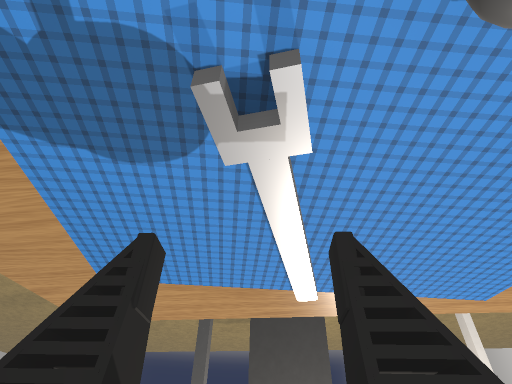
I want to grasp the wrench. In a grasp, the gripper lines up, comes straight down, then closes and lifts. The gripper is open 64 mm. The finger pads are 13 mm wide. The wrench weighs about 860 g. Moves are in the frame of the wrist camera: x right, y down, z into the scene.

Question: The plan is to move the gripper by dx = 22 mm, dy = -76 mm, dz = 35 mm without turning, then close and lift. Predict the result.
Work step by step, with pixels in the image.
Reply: Open fingertips: (227, 77) and (359, 73)
Their height above the table: 5 mm
Way in: a finger hits the wrench at (226, 101).
Answer: A finger hits the wrench on the way in.
